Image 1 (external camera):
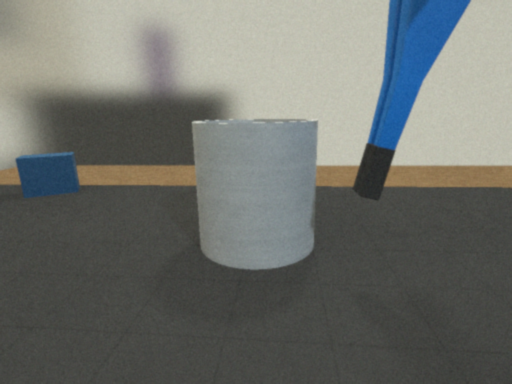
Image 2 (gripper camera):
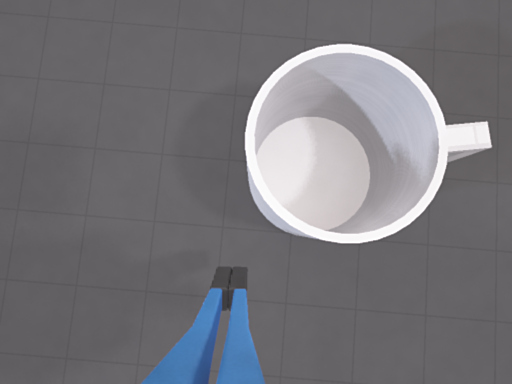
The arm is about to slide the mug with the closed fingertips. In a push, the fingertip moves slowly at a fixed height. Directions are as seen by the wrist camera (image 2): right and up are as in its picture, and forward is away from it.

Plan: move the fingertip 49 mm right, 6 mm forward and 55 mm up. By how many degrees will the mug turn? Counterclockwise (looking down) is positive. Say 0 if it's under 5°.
0

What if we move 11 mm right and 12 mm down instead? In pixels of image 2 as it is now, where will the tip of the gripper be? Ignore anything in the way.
[253, 301]

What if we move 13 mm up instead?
[232, 250]

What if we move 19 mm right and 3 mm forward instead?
[270, 274]

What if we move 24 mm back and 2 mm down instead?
[228, 295]

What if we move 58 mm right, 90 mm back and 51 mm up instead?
[452, 156]

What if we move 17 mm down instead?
[232, 310]

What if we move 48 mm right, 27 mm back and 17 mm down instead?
[342, 333]

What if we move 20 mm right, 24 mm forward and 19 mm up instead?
[269, 233]
